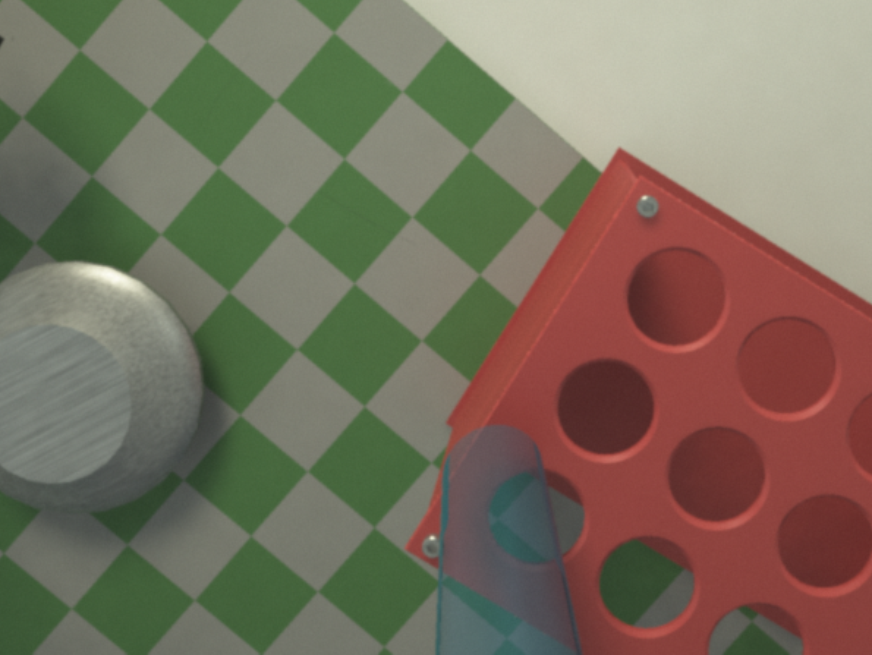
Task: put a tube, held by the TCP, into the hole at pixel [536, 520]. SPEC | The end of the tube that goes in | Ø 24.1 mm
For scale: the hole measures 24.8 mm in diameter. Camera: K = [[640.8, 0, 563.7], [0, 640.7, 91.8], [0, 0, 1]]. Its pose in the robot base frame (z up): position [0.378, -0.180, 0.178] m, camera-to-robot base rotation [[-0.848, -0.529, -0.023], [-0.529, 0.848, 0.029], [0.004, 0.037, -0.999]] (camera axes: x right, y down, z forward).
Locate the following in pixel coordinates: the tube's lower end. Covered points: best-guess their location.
(493, 470)
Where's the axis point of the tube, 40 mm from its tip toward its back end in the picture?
(504, 612)
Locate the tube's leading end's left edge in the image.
(447, 470)
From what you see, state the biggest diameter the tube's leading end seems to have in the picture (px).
93 px
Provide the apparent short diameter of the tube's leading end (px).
83 px
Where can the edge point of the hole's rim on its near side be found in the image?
(541, 473)
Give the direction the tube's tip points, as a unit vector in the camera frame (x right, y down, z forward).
[-0.16, -0.05, 0.99]
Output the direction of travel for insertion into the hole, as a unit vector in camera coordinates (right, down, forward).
[0.00, -0.04, 1.00]
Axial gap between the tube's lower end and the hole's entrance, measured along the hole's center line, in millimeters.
8.5 mm
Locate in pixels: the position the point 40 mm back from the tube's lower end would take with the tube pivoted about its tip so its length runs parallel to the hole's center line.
(469, 611)
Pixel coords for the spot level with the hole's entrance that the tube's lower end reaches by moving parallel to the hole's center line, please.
(496, 450)
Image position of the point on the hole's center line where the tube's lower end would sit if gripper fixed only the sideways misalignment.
(535, 544)
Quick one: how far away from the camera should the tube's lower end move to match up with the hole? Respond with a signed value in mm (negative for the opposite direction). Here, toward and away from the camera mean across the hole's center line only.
17.1
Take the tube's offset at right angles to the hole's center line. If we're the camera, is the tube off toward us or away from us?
toward us
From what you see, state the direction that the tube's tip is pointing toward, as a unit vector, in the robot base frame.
[0.14, 0.07, -0.99]
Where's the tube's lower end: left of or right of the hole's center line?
Left
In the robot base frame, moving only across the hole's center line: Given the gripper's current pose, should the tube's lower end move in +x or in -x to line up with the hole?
-x
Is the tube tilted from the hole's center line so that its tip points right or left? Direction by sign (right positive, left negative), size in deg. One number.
-9
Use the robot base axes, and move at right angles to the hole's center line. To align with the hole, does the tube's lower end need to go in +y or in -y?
+y
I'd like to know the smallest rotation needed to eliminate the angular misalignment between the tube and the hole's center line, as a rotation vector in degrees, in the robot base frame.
[-4, 8, 0]
